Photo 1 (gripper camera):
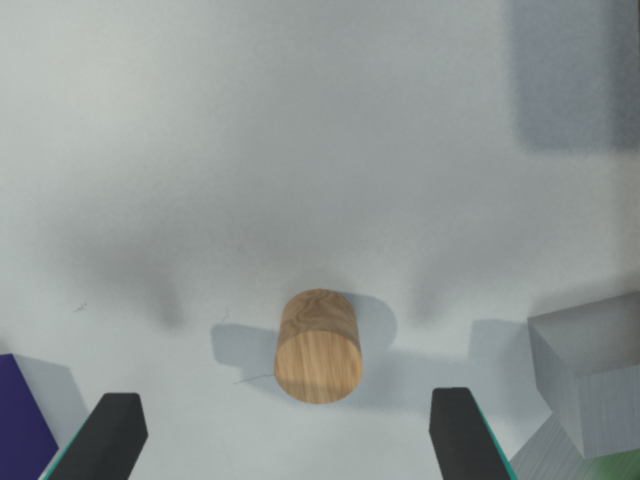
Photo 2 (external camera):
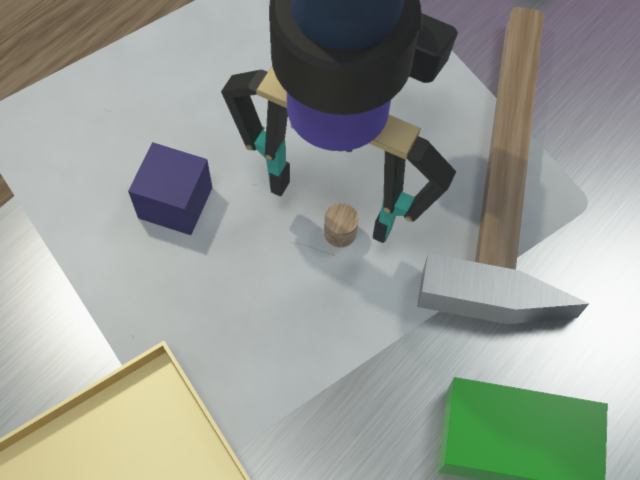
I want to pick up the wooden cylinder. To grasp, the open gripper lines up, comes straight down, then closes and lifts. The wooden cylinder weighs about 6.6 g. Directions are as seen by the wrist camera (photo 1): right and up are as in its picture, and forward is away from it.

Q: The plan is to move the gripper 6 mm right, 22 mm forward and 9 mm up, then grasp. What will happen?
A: It's held firmly, and lifts cleanly.
